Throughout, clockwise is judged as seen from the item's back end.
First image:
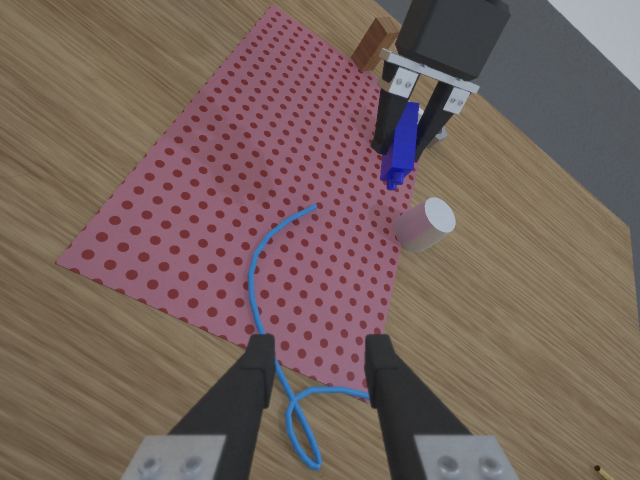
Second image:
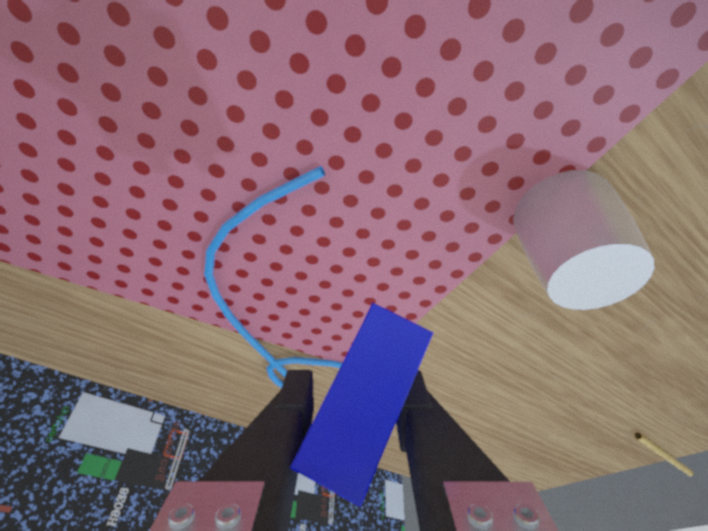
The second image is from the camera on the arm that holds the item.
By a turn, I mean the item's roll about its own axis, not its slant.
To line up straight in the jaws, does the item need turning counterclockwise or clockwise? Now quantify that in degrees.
counterclockwise, 26.3°
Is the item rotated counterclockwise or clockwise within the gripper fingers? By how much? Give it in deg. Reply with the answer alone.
clockwise, 26.3°
